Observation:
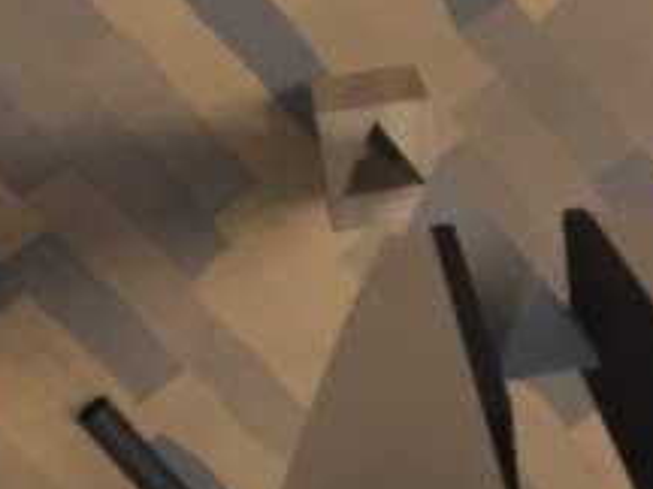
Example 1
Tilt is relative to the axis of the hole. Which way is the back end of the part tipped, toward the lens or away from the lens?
Toward the lens
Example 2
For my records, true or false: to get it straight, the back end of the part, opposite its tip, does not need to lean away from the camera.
False
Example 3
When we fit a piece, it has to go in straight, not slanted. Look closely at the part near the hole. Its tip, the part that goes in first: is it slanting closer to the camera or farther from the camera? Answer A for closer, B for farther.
B
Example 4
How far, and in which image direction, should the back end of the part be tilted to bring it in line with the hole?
5° to the left
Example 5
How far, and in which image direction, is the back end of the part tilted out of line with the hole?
5° to the right
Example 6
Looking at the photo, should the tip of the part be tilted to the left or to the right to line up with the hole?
To the right.
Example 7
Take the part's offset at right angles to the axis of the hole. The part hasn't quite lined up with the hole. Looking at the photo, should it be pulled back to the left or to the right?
It should be pulled back to the left.
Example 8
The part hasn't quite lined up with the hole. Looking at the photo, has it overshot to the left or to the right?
It has overshot to the right.
